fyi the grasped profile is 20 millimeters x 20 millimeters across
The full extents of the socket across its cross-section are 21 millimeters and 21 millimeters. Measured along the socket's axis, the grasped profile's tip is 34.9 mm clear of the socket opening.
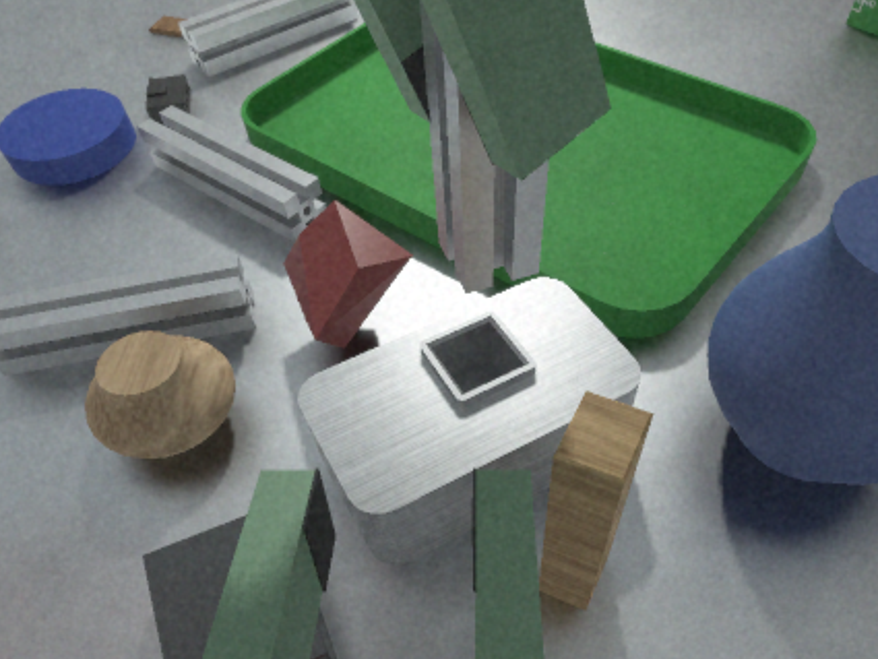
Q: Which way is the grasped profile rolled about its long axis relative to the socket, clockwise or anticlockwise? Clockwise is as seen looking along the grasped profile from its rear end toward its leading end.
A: clockwise

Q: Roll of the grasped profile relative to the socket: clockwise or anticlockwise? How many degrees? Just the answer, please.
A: 8.4° clockwise

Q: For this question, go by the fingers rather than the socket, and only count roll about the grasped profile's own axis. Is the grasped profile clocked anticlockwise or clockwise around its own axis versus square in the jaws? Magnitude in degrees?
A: 9.4° clockwise
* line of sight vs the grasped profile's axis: 47.0°

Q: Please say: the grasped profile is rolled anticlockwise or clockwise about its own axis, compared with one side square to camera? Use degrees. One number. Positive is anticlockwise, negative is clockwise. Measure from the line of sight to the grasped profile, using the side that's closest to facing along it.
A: 21.8
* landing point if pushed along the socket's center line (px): (490, 348)
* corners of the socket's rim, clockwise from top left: (430, 345), (489, 318), (524, 362), (463, 391)

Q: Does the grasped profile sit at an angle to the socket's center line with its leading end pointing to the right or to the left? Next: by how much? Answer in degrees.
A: 1.3° left
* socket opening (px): (477, 353)
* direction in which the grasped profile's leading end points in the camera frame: [0.01, 0.49, 0.87]
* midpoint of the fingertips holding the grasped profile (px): (501, 112)
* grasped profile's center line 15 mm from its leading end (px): (488, 209)

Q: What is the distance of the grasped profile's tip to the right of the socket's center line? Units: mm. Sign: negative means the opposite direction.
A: 4.2

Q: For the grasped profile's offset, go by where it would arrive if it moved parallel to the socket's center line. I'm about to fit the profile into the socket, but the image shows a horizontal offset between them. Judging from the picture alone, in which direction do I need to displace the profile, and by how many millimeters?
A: Left, 4.2 mm.

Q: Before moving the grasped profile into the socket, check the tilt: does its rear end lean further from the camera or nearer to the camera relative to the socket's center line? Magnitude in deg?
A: 2.3° nearer

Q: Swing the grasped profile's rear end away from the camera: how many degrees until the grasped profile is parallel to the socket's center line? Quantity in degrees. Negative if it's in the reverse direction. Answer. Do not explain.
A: 2.3

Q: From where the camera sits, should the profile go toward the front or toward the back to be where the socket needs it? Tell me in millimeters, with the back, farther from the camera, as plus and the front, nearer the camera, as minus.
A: -1.8 mm

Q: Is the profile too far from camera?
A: Yes
